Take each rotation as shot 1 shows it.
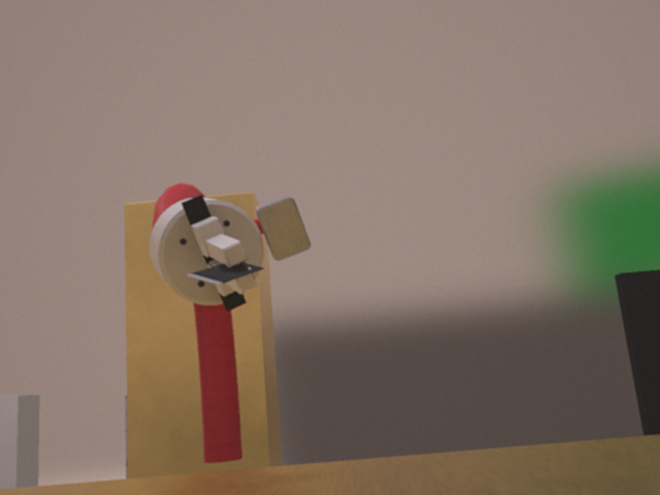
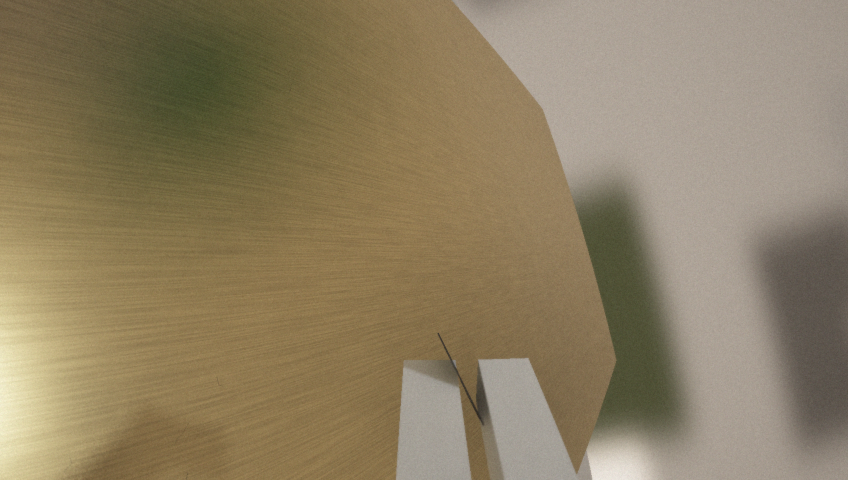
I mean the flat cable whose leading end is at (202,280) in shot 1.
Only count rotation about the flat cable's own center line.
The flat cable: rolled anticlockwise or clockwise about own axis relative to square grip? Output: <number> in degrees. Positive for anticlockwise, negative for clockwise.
-23
